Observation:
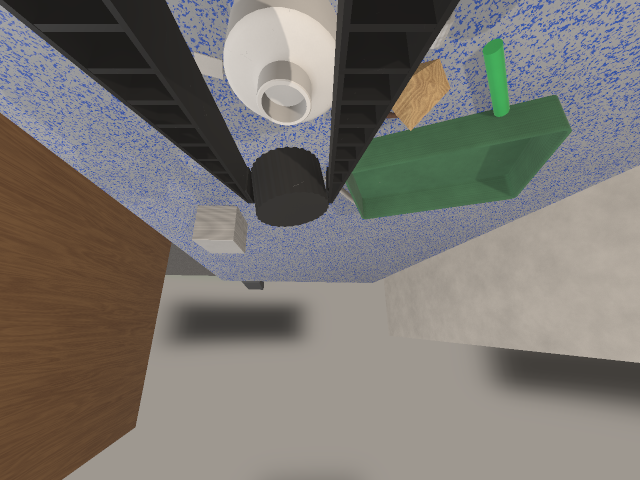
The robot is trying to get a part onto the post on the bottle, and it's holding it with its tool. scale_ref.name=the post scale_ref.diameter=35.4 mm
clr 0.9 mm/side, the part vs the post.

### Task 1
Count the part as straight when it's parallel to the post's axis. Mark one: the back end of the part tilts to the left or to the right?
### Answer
right
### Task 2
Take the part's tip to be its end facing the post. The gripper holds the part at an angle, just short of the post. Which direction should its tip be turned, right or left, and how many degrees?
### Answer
Right, 10 degrees
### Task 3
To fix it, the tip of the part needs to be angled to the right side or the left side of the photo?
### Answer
It needs to be angled to the right side.
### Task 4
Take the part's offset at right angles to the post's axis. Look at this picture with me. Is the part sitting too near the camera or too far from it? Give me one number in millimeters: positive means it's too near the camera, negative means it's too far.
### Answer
-6 mm
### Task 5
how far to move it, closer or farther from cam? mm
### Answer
closer, 6 mm
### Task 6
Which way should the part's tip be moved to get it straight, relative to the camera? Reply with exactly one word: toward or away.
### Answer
toward
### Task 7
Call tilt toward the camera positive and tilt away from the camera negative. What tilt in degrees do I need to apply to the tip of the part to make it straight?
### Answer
+2°
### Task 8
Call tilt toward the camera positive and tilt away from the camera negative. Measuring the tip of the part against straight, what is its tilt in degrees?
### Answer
-2°
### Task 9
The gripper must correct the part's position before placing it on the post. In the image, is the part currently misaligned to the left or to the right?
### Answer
To the right
